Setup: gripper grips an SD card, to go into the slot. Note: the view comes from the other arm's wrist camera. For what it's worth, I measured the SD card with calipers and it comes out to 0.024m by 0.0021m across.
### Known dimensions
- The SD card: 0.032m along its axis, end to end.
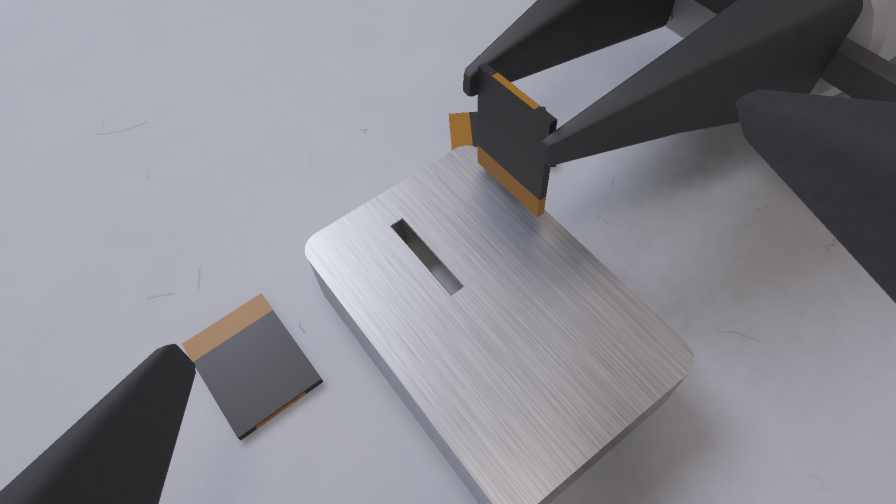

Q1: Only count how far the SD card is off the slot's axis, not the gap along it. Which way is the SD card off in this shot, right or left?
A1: It's off to the right.
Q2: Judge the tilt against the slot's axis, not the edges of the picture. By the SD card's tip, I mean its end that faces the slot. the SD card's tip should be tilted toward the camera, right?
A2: no
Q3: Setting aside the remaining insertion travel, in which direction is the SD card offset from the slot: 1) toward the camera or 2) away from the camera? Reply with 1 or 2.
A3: 2
